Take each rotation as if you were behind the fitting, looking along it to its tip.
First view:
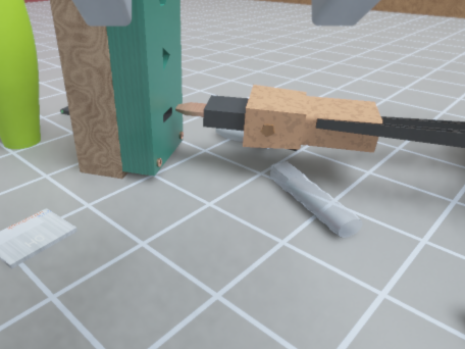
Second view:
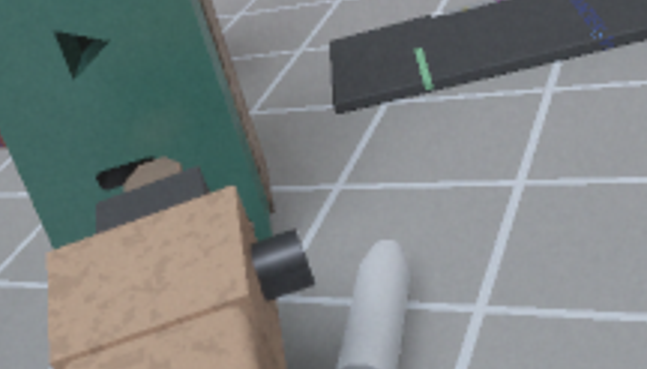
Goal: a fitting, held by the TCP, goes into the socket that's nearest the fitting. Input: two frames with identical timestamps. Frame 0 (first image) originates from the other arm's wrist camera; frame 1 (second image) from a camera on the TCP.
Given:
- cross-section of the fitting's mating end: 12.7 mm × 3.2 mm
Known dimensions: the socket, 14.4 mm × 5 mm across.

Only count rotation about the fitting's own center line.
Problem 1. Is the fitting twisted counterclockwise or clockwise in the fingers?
Counterclockwise
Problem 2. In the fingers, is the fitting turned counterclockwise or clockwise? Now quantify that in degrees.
Counterclockwise, 17.3°
